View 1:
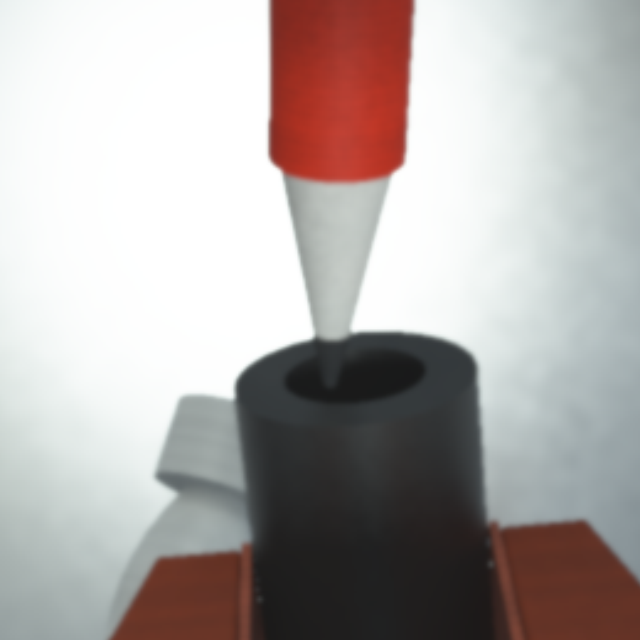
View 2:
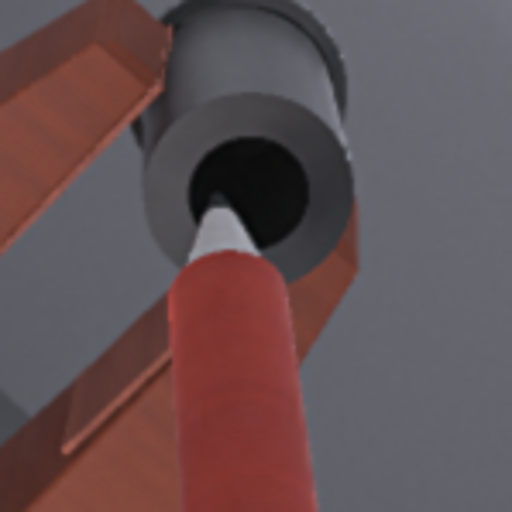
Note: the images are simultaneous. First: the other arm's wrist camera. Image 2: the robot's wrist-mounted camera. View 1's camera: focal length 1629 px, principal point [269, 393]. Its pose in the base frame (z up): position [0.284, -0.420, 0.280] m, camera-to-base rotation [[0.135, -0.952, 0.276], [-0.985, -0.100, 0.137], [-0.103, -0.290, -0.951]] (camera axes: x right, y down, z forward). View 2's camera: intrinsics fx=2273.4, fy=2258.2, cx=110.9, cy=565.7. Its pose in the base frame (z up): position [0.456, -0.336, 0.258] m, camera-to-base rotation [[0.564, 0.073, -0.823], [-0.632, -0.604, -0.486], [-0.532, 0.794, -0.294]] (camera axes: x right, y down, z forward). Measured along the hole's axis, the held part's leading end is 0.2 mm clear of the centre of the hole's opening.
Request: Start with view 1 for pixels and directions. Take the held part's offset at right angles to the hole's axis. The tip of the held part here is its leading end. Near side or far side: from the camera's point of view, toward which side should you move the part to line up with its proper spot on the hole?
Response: Far side
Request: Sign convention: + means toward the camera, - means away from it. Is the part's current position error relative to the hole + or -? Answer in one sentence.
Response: The error is +.
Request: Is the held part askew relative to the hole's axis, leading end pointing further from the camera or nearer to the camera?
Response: Further
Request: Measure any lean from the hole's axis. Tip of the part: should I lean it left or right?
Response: Right.
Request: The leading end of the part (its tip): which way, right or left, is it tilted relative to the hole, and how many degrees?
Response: Left, 6.6°
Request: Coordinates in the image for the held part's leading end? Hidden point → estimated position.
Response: [329, 384]
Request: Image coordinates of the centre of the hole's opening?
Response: [354, 374]
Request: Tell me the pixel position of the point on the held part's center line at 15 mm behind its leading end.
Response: [336, 167]
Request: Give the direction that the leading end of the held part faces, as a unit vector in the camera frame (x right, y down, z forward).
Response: [-0.01, 0.88, 0.48]
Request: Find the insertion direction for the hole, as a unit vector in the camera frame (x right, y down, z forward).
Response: [0.11, 0.91, 0.39]
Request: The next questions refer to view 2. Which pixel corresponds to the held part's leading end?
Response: [217, 197]
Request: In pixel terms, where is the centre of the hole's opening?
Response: [248, 194]
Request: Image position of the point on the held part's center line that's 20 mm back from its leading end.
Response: [231, 333]
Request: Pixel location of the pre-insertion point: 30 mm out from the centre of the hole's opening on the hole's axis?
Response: [267, 347]
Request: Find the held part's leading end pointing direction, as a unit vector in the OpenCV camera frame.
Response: [-0.01, -0.61, 0.79]
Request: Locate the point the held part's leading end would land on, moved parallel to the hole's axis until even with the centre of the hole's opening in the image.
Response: [217, 197]
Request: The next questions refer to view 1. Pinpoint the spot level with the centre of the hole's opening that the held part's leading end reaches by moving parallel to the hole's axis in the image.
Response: [330, 387]
